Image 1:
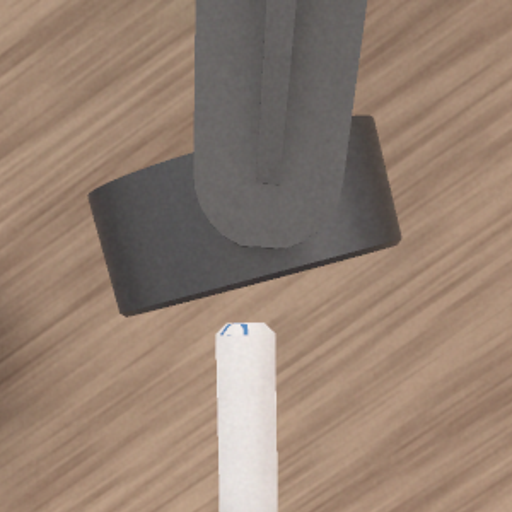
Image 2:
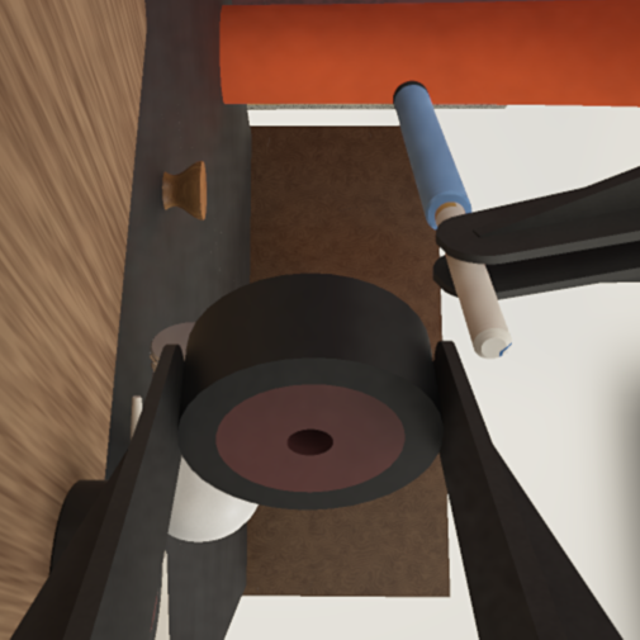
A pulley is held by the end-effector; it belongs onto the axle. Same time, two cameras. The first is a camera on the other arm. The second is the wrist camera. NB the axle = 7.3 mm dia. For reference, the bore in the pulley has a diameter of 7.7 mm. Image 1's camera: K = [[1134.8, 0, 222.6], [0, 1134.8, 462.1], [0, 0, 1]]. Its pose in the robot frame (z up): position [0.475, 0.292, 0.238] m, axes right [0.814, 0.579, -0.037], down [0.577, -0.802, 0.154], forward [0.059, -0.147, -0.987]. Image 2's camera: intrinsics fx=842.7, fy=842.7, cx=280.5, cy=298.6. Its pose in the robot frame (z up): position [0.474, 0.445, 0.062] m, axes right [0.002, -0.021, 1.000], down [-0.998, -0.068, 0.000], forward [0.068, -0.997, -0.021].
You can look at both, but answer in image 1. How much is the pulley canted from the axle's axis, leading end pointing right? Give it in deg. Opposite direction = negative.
14

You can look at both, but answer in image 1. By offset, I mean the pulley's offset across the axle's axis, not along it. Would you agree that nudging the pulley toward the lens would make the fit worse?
No

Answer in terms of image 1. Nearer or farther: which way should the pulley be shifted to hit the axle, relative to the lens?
Nearer
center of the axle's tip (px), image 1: (245, 323)
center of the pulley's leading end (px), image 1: (260, 281)
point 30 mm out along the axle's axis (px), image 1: (240, 67)
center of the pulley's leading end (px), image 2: (307, 356)
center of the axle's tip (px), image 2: (493, 347)
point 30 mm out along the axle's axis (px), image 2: (531, 461)
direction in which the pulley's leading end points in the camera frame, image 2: [0.00, -0.72, 0.69]
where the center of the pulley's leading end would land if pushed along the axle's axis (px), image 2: (307, 339)
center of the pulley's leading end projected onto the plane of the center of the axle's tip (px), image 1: (261, 315)

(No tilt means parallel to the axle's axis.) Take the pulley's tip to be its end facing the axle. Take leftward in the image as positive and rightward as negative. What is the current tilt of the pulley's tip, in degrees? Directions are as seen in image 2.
-2°

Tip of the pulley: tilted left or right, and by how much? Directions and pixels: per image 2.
Right by 2°

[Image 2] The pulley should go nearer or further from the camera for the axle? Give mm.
Further, 8.9 mm.

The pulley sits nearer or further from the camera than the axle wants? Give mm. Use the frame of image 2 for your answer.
Nearer, 8.9 mm.
